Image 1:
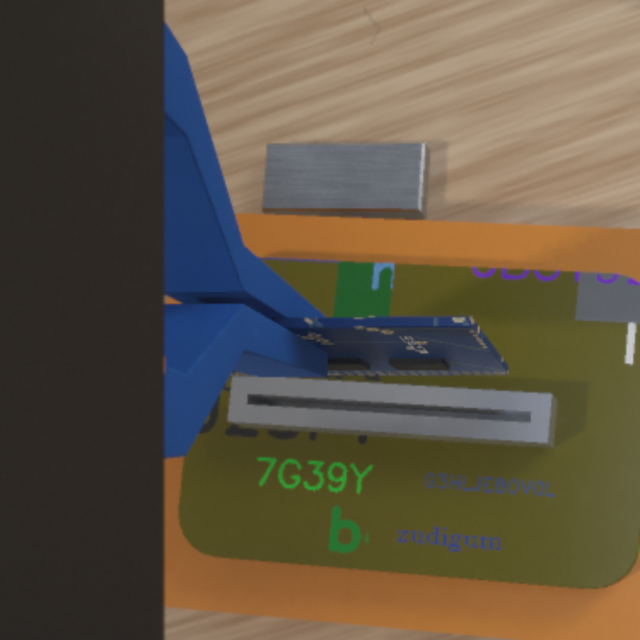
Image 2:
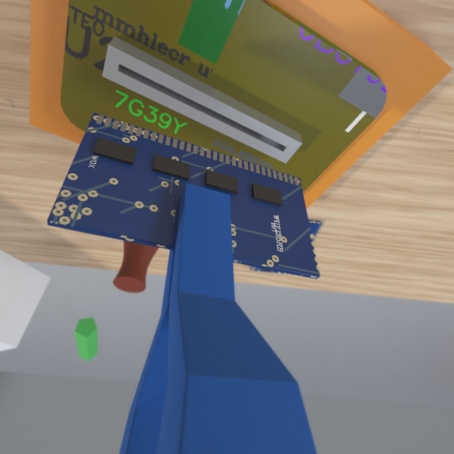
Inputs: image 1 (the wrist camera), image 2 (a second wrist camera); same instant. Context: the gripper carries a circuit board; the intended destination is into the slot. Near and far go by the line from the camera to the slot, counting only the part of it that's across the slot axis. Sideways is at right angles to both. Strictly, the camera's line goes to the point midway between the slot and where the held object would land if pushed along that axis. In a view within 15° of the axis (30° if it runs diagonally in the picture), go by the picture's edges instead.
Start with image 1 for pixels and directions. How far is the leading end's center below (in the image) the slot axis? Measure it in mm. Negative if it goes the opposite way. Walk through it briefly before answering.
Leading end at (341, 371), slot at (386, 407)
Gap along the axis ≈ 24.7 mm
Pushed straight in, it lands at (389, 399)
Its miss has a component of 8.9 px toward the top of the picture
Scale that way ≈ 4.57 px/mm
Offset = 8.9 / 4.57 = 1.9 mm
Answer: -1.9
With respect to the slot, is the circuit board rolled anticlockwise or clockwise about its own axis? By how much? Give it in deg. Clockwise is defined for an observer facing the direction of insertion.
5° anticlockwise
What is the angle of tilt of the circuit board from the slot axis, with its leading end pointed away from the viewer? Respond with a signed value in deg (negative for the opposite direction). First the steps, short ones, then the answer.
If it were straight, the circuit board would be seen about 28° from end-on
It's seen about 22° from end-on
Its rear end leans 28 - 22 = 6° toward the viewer, so its leading end points away from the viewer
Answer: 6
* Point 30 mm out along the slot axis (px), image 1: (324, 374)
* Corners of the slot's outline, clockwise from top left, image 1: (249, 393), (529, 411), (528, 422), (248, 404)
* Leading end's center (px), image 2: (207, 150)
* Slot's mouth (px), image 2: (209, 112)
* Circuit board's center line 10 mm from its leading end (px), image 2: (206, 174)
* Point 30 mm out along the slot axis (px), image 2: (201, 165)
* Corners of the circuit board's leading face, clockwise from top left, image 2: (98, 113), (296, 176), (294, 180), (98, 118)
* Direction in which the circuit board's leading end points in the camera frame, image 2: [-0.01, -0.81, 0.59]
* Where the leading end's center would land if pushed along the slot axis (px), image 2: (213, 108)
